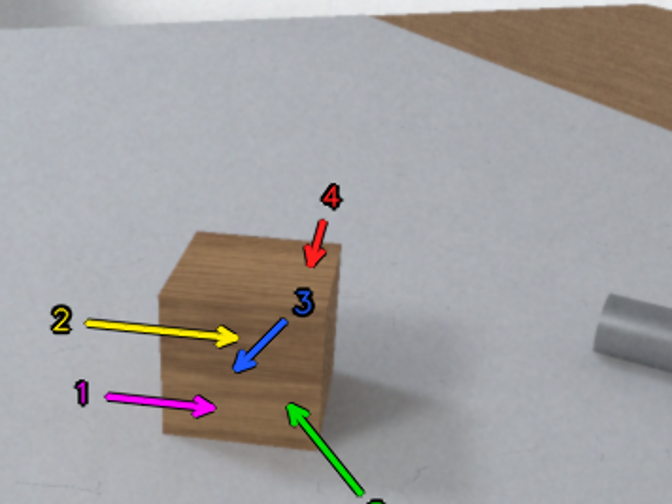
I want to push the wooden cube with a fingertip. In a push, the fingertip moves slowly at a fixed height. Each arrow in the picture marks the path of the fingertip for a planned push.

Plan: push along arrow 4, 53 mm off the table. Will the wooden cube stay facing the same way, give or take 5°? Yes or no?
No
